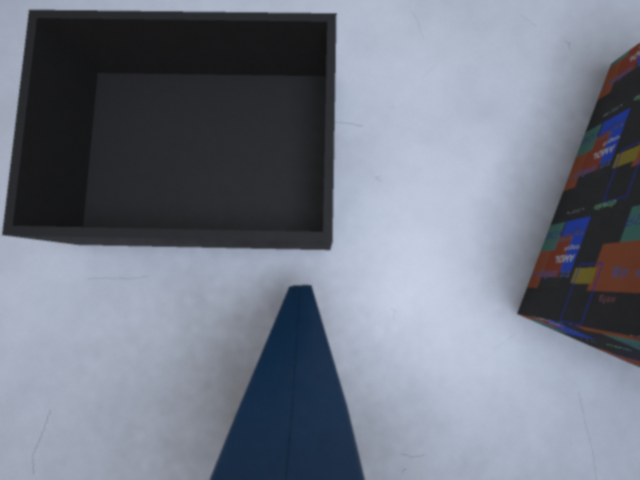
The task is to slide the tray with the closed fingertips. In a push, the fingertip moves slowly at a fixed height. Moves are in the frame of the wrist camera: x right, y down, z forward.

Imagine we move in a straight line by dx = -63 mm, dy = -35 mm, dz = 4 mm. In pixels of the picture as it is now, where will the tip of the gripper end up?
[160, 210]

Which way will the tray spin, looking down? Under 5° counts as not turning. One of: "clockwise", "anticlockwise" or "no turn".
clockwise
